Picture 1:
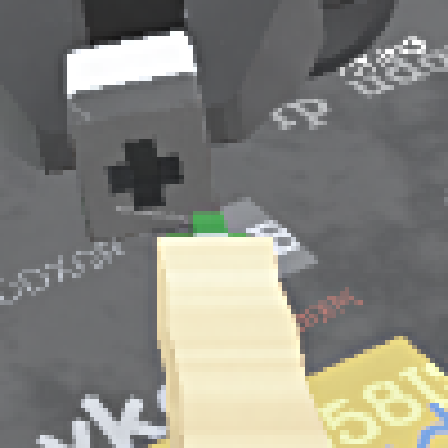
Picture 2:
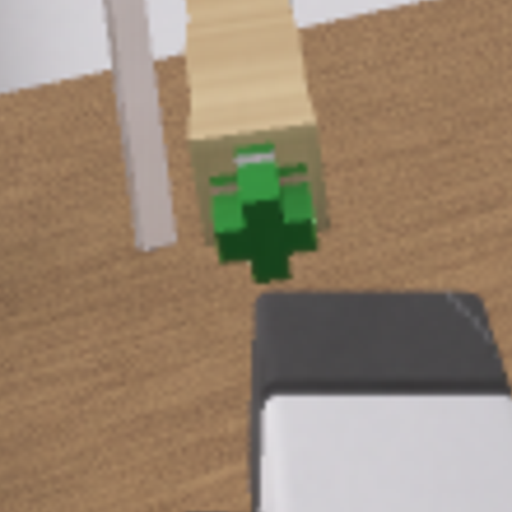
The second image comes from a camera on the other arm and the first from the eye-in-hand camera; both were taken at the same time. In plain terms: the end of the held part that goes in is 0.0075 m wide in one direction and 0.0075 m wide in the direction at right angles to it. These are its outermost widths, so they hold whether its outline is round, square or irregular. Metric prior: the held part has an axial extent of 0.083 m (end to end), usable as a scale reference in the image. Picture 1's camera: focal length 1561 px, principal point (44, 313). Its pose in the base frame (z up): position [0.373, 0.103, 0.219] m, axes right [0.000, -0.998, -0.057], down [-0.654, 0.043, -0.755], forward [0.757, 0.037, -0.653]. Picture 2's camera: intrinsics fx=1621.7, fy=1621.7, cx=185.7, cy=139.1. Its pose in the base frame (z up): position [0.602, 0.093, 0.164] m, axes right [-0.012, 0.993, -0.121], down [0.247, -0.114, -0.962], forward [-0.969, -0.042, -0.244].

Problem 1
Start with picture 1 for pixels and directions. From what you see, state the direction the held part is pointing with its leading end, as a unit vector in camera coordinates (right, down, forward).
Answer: [0.01, -0.46, 0.89]
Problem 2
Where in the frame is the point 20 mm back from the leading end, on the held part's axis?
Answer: (225, 349)
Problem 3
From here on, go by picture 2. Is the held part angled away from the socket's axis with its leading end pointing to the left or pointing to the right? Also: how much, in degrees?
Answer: 0°
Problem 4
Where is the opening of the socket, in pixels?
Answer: (361, 382)
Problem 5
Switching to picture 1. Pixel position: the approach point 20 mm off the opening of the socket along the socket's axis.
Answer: (154, 256)
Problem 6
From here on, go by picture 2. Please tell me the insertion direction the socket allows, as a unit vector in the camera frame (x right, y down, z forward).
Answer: [0.02, 0.46, -0.89]
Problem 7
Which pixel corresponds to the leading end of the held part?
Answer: (266, 242)
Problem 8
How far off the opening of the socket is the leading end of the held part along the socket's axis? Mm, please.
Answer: 18 mm
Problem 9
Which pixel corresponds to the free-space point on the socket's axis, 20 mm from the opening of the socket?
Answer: (331, 222)
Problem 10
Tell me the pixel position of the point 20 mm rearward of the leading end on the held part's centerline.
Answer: (252, 119)
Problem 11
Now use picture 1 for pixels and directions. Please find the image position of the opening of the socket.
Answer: (144, 174)
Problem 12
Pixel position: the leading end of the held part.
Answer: (206, 246)
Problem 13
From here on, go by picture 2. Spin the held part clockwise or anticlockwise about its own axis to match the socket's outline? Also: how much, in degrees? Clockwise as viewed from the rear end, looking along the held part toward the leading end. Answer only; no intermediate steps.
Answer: Anticlockwise, 10°
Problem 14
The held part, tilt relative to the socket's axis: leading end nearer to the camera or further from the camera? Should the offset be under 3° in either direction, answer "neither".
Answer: neither
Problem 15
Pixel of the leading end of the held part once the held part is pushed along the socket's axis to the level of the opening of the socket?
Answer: (284, 391)
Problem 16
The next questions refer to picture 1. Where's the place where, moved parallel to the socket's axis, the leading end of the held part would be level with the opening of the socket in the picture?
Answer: (192, 172)
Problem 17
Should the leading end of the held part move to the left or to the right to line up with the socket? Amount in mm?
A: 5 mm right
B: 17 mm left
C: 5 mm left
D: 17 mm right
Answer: C
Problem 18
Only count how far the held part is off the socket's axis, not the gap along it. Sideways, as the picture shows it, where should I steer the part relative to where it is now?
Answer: Further left
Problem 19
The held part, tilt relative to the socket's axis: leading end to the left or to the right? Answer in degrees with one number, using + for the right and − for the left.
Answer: 0
